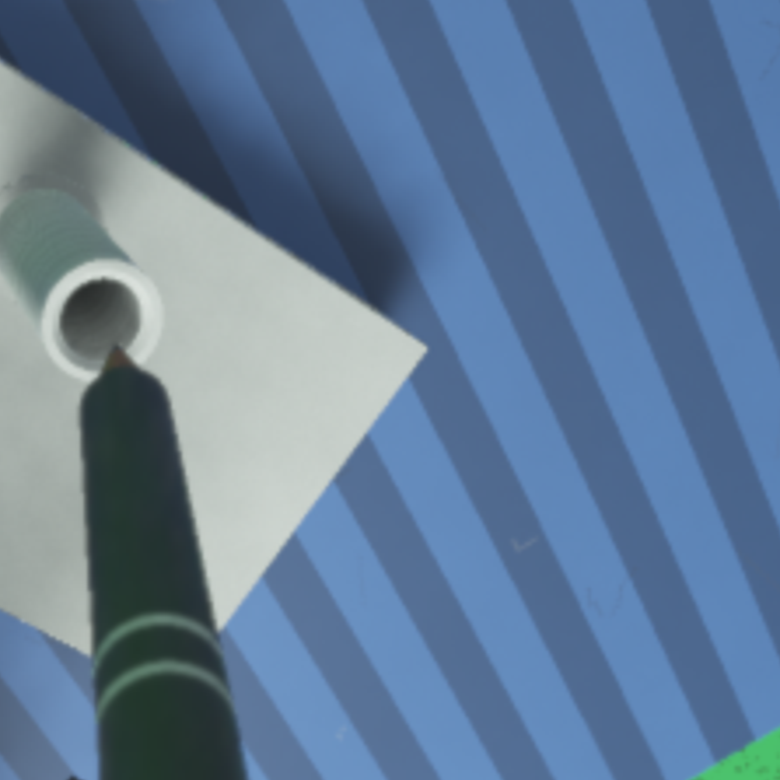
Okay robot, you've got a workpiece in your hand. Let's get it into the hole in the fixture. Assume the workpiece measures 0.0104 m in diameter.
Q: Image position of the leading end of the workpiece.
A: [116, 348]
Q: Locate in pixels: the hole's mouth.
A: [102, 321]
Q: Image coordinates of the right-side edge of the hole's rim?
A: [144, 320]
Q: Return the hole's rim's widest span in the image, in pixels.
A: 87
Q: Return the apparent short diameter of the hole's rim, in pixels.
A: 80
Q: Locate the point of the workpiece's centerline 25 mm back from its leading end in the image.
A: [125, 415]
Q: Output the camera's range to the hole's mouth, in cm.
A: 21.1 cm
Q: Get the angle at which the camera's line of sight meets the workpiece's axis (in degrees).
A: 17
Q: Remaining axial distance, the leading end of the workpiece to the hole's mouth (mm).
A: 8.4 mm
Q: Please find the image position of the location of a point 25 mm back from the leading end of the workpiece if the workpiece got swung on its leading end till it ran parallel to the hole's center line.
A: [166, 414]
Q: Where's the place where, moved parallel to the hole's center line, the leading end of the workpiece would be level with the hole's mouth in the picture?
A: [102, 329]
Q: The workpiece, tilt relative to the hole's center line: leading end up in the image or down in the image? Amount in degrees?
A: 0°
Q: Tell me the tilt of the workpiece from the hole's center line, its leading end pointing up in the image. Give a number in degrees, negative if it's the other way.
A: 0
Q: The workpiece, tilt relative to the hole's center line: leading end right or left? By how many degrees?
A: 10° right
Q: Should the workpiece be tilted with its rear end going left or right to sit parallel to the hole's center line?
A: right
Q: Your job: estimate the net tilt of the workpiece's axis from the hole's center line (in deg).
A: 10
